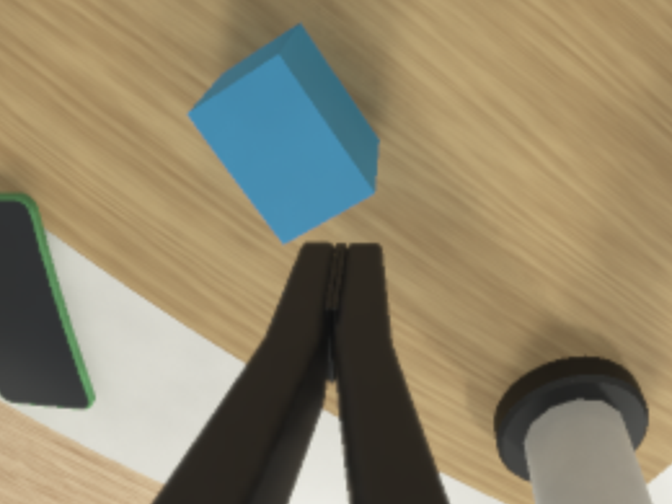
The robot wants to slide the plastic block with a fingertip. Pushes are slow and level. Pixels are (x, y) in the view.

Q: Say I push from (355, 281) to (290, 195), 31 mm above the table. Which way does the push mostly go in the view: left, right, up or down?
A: up

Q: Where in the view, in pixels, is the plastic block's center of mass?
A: (291, 128)

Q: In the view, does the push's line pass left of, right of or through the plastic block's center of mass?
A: Left of it

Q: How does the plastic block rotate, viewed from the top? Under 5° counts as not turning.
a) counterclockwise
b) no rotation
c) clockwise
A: c
